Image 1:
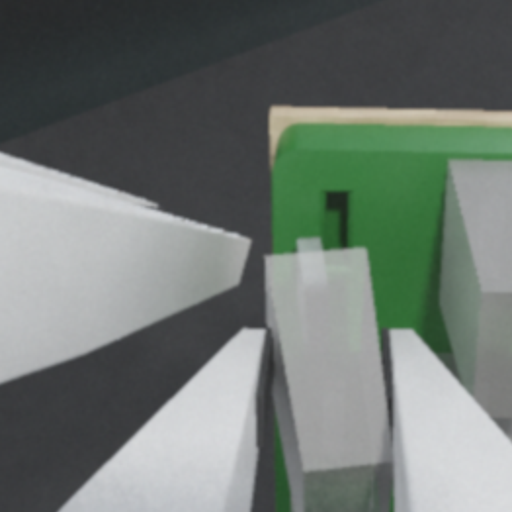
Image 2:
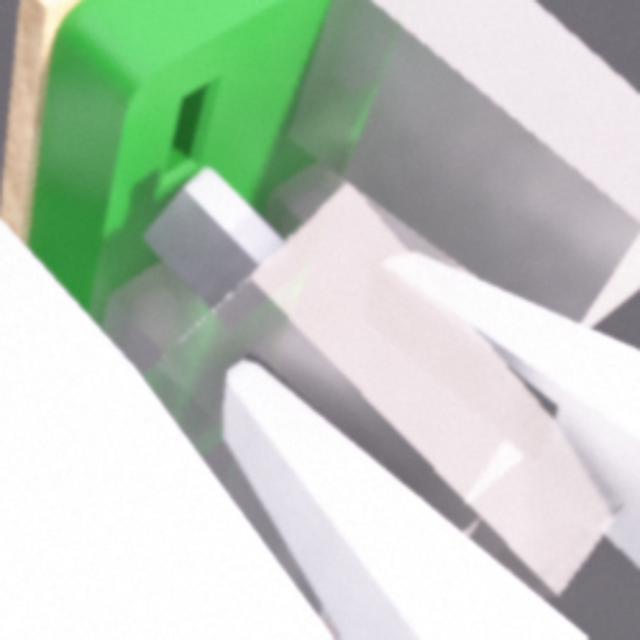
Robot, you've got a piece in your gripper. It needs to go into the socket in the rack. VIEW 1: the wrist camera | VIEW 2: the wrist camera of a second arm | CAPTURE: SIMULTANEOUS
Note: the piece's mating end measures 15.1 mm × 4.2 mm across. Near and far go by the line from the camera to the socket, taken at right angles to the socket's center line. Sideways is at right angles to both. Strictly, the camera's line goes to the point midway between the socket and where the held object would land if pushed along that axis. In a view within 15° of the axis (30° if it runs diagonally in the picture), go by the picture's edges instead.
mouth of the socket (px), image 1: [336, 231]
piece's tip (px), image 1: [307, 266]
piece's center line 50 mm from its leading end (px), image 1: [345, 503]
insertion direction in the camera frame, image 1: [-0.03, -0.43, 0.90]
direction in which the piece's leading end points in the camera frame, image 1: [-0.17, -0.65, 0.74]
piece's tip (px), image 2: [173, 202]
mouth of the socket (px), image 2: [190, 133]
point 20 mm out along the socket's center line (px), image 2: [317, 255]
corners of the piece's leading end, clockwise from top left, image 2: [183, 187], [206, 167], [164, 216], [143, 235]
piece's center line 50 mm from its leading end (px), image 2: [517, 557]
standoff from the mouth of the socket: 3.8 mm
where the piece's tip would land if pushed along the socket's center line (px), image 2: [151, 180]
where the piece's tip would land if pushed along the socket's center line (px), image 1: [308, 255]

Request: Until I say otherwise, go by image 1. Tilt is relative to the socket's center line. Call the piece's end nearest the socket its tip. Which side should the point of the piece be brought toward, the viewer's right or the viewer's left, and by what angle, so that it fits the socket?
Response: The viewer's right, 9°

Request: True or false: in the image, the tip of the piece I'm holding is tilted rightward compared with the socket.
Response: False

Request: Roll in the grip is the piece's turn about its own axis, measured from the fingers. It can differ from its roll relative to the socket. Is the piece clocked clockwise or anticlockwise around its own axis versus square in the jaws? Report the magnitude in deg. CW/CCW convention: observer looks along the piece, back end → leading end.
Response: clockwise, 1°

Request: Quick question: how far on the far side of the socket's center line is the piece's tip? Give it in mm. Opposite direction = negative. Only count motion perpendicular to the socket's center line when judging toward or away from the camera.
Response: +5.4

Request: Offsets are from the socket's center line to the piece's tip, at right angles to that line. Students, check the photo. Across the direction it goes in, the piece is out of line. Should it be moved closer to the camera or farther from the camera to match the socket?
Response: Closer

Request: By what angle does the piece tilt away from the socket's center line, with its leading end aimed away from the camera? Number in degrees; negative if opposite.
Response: -15
